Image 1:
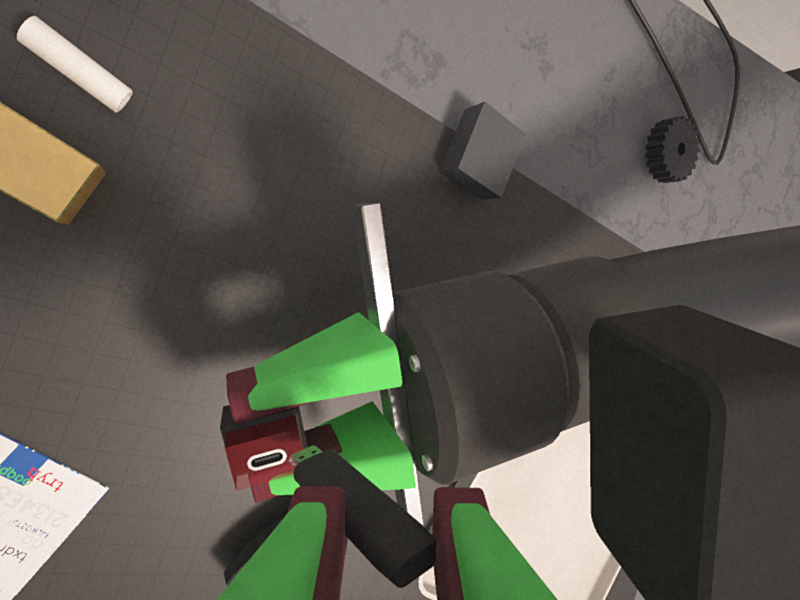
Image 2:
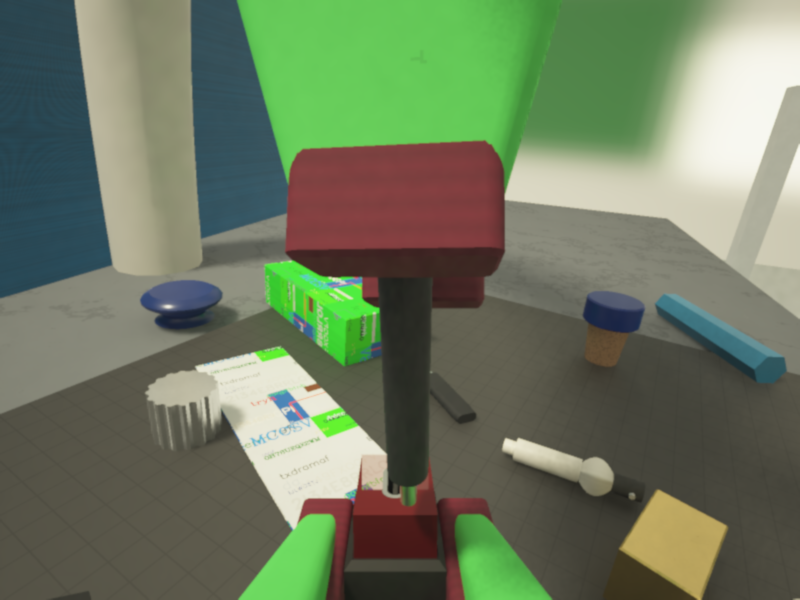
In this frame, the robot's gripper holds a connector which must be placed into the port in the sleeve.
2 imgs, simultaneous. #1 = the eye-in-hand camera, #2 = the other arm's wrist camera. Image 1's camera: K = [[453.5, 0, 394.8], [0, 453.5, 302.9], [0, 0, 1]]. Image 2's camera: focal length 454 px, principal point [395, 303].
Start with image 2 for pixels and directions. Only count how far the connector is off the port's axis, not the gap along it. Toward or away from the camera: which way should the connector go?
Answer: Away from the camera
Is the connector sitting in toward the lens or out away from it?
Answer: in
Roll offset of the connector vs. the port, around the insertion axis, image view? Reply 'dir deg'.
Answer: cw 4.5
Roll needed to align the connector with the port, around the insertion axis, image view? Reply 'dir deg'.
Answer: ccw 4.5
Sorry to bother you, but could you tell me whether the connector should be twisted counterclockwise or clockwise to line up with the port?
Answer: Counterclockwise
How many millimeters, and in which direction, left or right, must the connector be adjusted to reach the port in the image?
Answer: 2 mm, left
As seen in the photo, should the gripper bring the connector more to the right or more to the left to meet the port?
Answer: It should bring it more to the left.
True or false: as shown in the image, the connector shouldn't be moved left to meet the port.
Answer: False
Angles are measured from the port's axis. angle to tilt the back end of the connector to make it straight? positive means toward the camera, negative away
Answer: -20.7°
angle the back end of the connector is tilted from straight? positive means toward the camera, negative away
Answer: +20.7°
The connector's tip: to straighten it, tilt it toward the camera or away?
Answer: Toward, by 20.7°.
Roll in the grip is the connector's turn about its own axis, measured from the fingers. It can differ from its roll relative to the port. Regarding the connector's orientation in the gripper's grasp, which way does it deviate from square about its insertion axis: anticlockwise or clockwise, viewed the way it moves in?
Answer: Anticlockwise
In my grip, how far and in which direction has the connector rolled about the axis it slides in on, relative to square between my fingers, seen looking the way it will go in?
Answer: 4.7° counterclockwise
